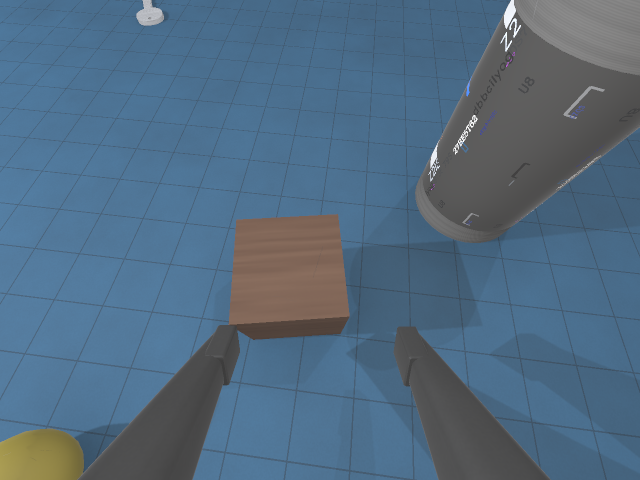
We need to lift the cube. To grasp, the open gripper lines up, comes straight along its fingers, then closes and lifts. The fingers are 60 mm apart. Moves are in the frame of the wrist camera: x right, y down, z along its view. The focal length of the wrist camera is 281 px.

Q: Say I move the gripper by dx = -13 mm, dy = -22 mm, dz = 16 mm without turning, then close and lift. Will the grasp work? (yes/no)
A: yes

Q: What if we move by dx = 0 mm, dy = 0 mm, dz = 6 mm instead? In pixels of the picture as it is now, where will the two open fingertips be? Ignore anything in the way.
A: [243, 333] and [391, 334]

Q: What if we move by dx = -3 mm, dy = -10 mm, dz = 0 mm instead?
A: [232, 313] and [388, 314]
